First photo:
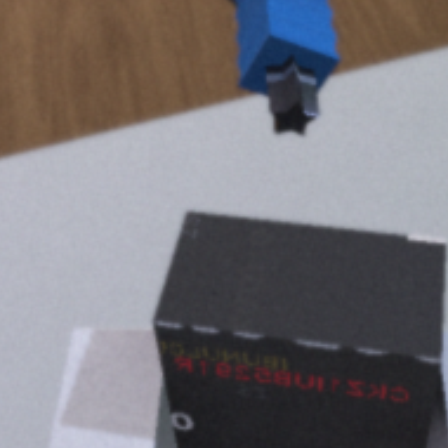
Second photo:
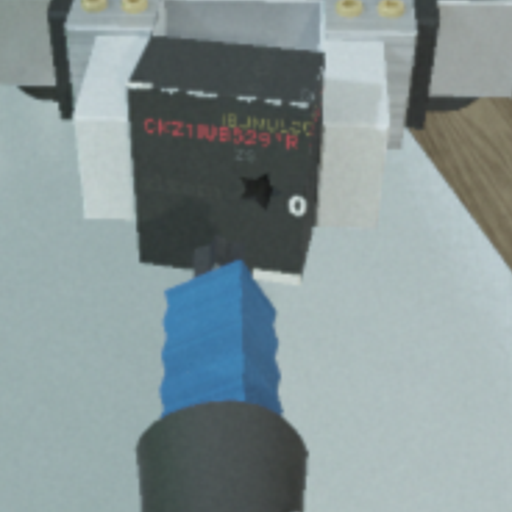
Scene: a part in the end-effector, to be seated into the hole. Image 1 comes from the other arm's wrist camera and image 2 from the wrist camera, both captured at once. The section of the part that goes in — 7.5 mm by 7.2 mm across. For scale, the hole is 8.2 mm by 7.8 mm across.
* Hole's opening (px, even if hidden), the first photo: (257, 310)
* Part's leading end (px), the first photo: (293, 120)
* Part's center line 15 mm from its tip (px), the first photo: (286, 56)
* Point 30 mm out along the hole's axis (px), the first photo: (291, 152)
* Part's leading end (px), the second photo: (220, 251)
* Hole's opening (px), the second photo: (259, 190)
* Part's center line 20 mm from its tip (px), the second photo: (221, 347)
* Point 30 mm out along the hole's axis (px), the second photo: (222, 308)
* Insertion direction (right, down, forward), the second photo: [0.24, -0.68, 0.70]
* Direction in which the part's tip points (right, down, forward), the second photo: [0.02, -0.69, 0.72]
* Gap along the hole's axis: 27 mm
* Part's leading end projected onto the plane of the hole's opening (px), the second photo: (255, 146)
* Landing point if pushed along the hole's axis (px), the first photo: (261, 267)
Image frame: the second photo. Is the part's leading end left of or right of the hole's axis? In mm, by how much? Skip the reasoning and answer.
3 mm left
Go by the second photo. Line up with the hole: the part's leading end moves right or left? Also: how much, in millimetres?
3 mm right
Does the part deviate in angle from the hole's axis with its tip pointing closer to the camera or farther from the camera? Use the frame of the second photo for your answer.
Farther
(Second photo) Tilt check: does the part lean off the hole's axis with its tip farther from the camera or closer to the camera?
Farther
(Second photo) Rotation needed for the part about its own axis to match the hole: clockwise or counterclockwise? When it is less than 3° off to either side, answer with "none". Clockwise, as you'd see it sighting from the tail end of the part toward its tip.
Clockwise
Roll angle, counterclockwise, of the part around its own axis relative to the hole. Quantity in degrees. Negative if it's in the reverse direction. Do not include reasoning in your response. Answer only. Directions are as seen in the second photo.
28
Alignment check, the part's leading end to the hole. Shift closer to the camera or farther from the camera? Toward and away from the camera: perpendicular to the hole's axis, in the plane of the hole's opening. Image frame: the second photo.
Farther
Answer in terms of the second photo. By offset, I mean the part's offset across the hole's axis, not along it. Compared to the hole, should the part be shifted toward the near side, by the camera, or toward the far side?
Toward the far side, 9 mm.
